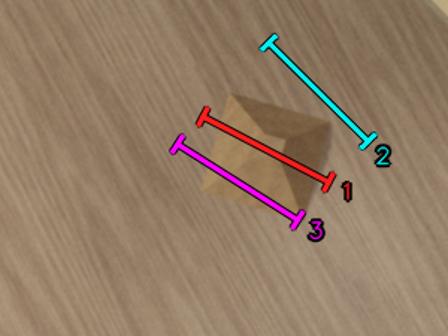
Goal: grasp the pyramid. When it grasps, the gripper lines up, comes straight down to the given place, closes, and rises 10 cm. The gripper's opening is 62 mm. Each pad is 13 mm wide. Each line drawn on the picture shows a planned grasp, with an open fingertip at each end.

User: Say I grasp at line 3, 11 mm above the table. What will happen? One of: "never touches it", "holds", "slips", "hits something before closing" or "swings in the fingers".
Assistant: slips
